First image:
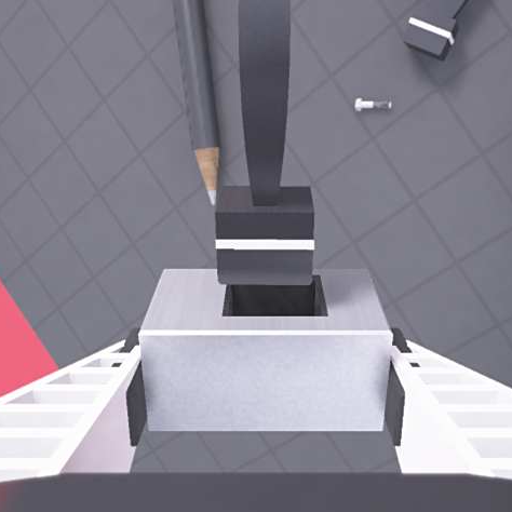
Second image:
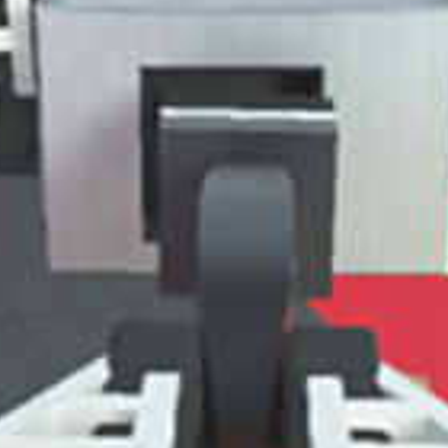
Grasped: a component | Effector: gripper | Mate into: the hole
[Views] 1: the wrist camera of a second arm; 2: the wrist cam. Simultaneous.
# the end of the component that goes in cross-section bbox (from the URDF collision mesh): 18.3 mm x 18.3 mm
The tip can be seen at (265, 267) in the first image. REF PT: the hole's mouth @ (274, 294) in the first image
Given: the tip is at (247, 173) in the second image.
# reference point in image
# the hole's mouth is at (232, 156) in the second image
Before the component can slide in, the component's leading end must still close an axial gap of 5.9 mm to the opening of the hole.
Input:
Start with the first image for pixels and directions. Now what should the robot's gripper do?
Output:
Shift the component 2 mm to the right. Then slide it straight in.

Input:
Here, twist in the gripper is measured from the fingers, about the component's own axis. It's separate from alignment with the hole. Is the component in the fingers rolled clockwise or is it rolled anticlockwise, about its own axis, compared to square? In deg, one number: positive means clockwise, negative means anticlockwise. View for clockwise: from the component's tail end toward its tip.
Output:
0
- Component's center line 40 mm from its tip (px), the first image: (265, 58)
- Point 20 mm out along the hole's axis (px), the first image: (275, 201)
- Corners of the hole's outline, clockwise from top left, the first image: (231, 276), (316, 276), (323, 314), (227, 314)
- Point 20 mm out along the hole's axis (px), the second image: (229, 211)
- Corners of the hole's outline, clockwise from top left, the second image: (147, 74), (316, 75), (314, 234), (150, 234)
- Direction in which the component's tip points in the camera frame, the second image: [0.00, -0.37, 0.93]
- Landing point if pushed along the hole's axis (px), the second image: (248, 157)
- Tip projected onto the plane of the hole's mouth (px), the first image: (265, 293)
